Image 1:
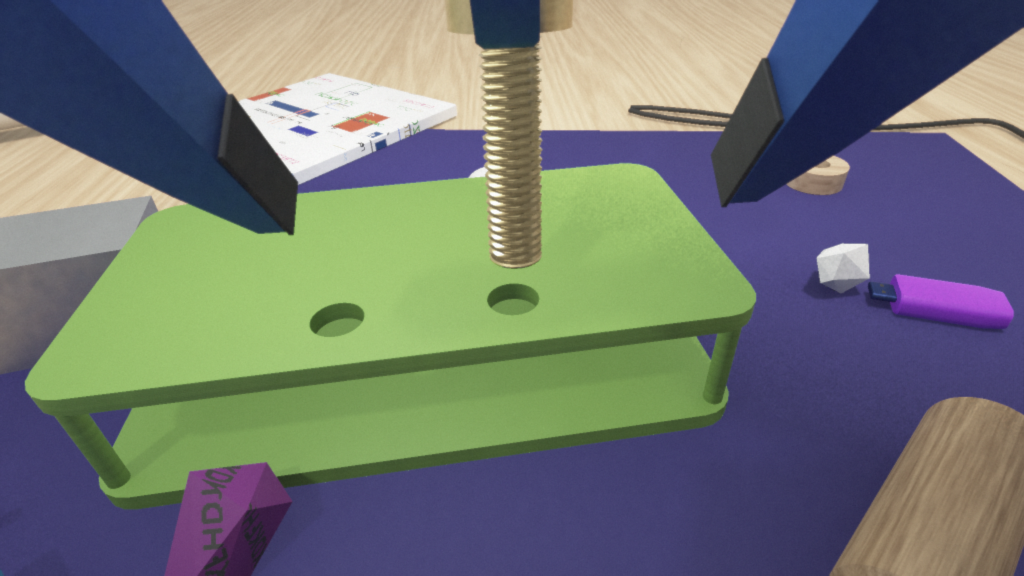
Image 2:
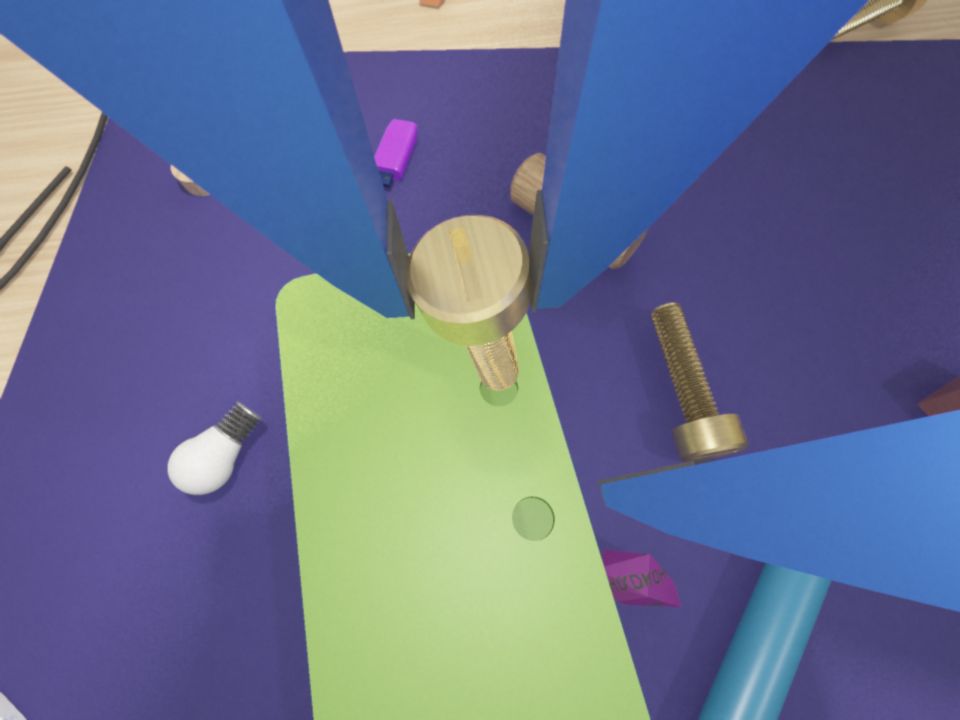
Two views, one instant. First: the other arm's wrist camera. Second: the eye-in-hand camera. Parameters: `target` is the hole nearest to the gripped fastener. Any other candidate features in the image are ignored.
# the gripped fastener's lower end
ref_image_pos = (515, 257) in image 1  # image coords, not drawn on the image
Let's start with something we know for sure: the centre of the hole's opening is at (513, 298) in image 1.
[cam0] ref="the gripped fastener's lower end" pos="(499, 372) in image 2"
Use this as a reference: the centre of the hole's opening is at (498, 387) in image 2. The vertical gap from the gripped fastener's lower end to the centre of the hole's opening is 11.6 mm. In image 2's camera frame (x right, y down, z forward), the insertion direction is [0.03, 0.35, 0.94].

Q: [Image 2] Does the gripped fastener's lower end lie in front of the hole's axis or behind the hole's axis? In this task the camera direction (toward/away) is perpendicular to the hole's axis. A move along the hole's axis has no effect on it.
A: behind
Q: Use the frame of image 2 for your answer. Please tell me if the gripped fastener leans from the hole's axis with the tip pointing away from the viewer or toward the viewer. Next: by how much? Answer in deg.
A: away, 0.6°
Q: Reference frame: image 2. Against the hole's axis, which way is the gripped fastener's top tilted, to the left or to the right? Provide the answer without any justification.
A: left
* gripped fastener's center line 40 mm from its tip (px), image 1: (510, 66)
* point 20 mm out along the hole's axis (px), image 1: (510, 224)
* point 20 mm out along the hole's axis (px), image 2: (499, 364)
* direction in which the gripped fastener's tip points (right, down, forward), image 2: [0.15, 0.34, 0.93]
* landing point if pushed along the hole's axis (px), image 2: (498, 385)
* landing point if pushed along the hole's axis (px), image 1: (516, 298)
